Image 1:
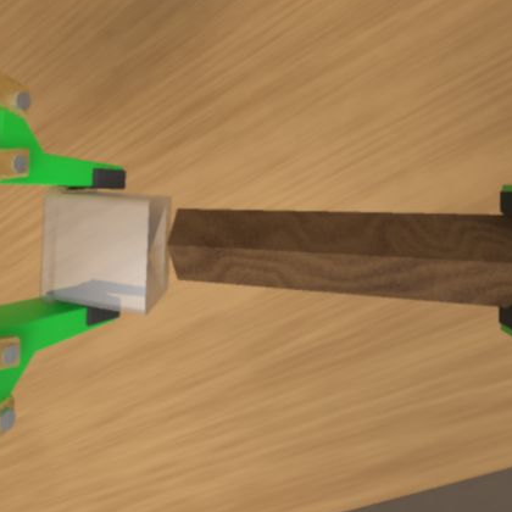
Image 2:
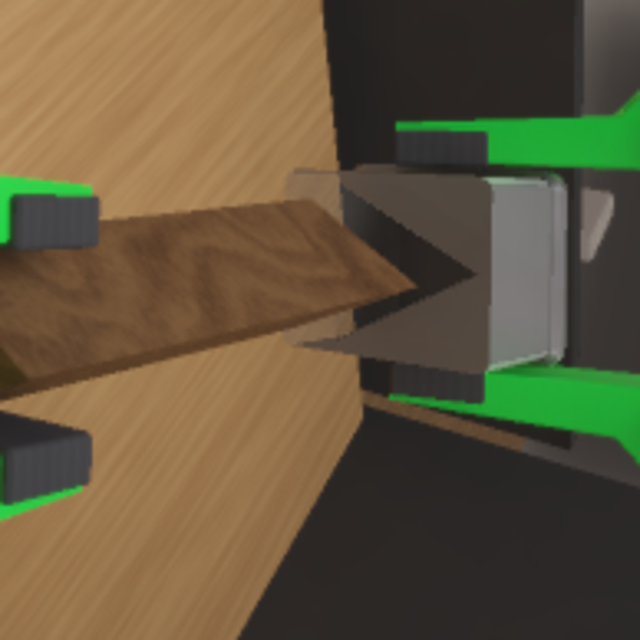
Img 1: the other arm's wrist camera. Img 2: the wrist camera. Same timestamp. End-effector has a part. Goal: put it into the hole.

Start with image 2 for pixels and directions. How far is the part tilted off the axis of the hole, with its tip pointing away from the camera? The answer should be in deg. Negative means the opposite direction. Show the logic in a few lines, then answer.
Tip at (340, 270)
50 mm back along its center line: (161, 305)
If it were straight, that would be at (164, 284)
The difference has a component of 5.2 px farther from the camera
At about 6.33 px/mm, that's 5.2 / 6.33 = 0.8 mm
Its tail end leans asin(0.8 / 50) = 1° that way, so its tip points closer to the camera
So: -1

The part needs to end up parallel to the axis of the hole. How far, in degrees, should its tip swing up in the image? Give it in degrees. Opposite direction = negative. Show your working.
Tip at (340, 270)
50 mm back along its center line: (161, 305)
If it were straight, that would be at (164, 284)
The difference has a component of 20.6 px down in the image
At about 7.61 px/mm, that's 20.6 / 7.61 = 2.7 mm
Its tail end leans asin(2.7 / 50) = 3° that way, so its tip points up in the image
So: -3

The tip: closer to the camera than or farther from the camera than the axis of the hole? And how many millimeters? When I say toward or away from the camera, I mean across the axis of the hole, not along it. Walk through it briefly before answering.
Image 2: tip at (340, 270), hole at (380, 265)
Image 1: tip at (174, 244), hole at (160, 249)
Let g be the gap along the axis, d the offset away from image 2's camera, and s the offset downward in image 2
s ≈ 0.3 mm
In image 2 it looks 6.1 mm out along the axis: 0.42 g + 0.91 d = 6.1
In image 1 it looks 3.9 mm out along the axis: 0.98 g + 0.17 d - 0.06 s = 3.9
Solving: g = 3.1 mm, d = 5.3 mm
So: 5.3 mm farther

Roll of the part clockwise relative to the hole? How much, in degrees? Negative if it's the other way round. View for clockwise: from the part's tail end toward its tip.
6

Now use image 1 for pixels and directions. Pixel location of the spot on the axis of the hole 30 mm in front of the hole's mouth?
(277, 262)

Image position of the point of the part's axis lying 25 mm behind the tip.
(268, 249)

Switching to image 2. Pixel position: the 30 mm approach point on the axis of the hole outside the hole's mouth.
(287, 272)

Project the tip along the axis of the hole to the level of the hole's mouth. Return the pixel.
(349, 269)

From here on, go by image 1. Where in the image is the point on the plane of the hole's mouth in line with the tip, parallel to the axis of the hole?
(163, 242)
